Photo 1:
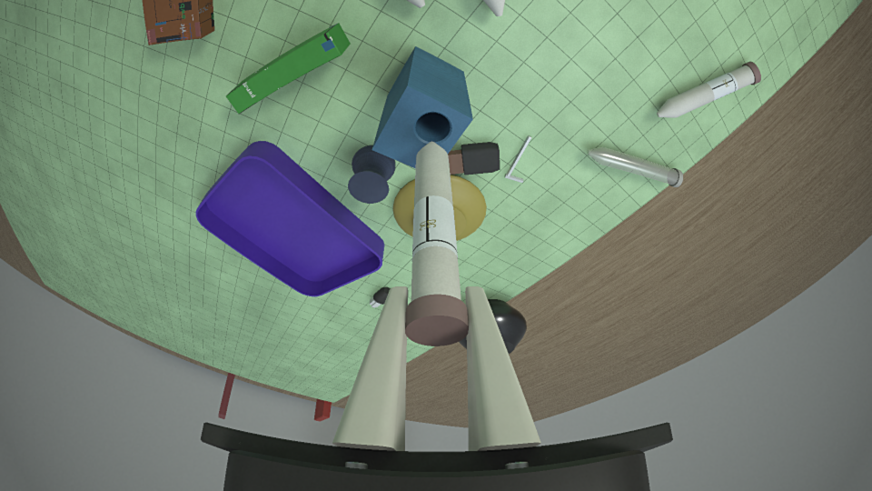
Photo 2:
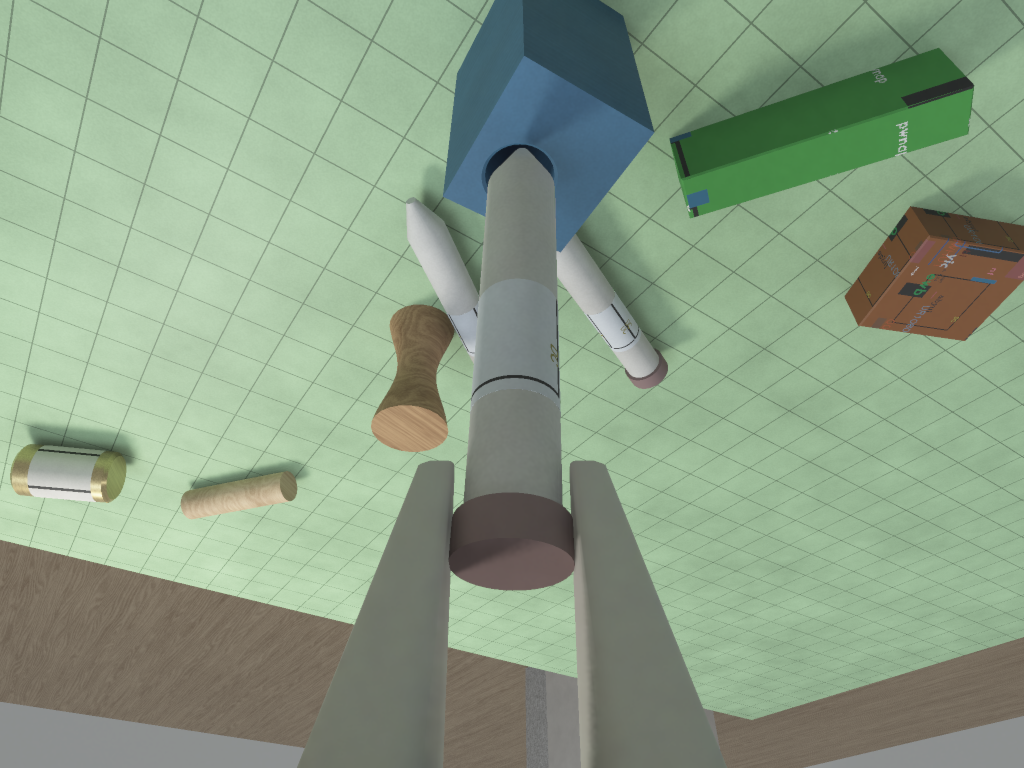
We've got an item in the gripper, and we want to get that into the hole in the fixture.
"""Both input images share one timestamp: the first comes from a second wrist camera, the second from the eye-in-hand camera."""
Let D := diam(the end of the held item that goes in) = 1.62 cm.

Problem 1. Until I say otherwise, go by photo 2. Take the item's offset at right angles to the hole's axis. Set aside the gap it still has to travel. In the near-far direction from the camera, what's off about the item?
It's too near the camera.

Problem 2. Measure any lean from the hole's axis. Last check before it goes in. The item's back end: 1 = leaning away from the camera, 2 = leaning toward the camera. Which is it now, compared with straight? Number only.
1

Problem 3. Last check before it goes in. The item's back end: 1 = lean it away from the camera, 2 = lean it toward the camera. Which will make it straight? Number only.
2

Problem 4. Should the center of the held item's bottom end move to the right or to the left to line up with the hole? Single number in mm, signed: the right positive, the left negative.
-1

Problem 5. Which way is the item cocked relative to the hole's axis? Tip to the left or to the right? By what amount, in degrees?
right, 1 deg
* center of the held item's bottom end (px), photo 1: (431, 144)
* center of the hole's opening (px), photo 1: (432, 128)
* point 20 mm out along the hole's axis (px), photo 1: (432, 148)
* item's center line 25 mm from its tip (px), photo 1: (432, 170)
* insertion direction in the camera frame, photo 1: [0.00, -0.76, 0.65]
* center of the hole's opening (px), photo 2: (519, 178)
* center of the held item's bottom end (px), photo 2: (522, 154)
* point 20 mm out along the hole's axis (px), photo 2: (520, 223)
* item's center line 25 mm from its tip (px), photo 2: (520, 216)
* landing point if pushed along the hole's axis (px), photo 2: (522, 148)
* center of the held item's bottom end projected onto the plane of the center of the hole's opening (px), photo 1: (431, 141)

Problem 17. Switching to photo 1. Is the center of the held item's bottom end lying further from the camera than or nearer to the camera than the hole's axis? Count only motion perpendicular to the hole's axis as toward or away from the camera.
further

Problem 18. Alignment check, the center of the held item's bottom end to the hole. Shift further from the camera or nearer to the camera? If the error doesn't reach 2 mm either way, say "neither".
nearer
